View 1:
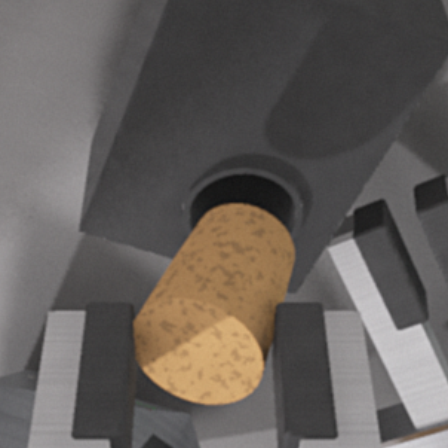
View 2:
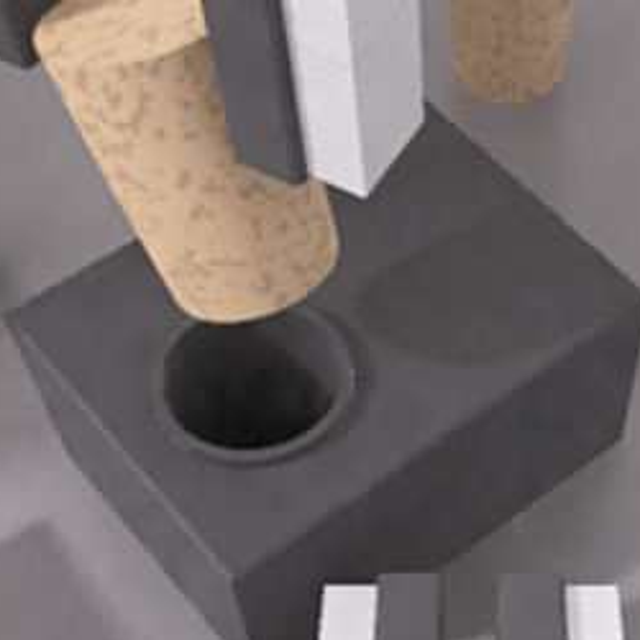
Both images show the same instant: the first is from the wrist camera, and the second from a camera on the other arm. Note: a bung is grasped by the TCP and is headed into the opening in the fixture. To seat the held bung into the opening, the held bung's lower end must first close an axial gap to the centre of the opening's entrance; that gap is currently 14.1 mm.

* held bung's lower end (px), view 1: (244, 247)
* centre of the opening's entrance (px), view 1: (242, 217)
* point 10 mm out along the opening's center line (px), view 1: (244, 251)
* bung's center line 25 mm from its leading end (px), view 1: (203, 337)
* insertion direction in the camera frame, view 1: [0.00, -0.73, 0.69]
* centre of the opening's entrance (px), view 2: (251, 375)
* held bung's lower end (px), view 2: (255, 265)
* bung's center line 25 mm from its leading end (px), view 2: (166, 44)
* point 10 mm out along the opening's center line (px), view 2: (239, 319)
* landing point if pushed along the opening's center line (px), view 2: (271, 347)
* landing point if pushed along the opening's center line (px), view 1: (242, 198)
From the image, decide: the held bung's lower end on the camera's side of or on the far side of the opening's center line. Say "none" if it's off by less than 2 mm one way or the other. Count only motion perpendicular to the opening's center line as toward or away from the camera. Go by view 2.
far side
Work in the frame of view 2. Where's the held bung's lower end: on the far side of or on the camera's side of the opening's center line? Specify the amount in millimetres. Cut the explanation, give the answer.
far side, 3.5 mm
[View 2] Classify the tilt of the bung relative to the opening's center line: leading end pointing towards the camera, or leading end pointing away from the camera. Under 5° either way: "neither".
towards
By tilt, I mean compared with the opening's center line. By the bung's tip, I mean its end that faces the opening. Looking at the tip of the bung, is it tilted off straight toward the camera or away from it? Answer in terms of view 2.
Toward
